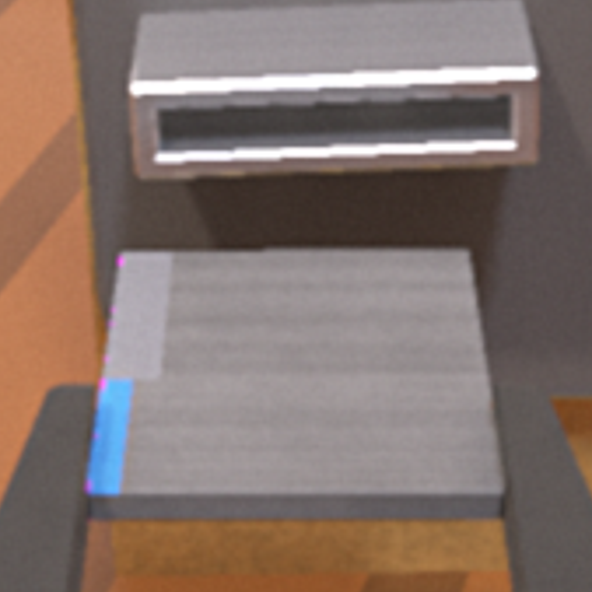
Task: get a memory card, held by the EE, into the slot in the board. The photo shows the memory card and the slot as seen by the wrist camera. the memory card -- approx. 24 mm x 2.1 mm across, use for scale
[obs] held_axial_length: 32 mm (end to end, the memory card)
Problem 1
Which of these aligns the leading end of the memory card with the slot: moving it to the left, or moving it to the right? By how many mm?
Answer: Right, 3.1 mm
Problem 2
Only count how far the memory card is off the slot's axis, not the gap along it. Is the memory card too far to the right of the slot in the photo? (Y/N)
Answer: N
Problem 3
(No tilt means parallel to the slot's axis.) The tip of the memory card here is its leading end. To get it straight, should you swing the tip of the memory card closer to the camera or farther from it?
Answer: closer
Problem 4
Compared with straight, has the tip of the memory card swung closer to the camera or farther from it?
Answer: farther
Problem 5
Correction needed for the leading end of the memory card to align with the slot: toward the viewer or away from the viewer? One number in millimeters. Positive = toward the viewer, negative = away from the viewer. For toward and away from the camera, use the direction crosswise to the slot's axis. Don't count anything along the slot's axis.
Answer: +5.2
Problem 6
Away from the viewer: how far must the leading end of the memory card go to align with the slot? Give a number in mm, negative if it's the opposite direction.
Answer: -5.2
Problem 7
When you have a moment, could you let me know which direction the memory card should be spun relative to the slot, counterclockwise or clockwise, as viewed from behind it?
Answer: Counterclockwise
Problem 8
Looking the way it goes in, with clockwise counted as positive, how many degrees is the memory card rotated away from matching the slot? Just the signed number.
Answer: +2
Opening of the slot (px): (333, 126)
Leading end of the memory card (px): (293, 263)
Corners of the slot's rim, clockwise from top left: (155, 109), (513, 95), (513, 144), (158, 157)
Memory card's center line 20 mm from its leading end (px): (293, 404)
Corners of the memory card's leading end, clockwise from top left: (121, 251), (468, 248), (467, 275), (122, 278)
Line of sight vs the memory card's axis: 26°
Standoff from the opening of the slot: 11.1 mm
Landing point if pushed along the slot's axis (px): (293, 192)
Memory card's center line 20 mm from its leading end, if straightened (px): (294, 415)
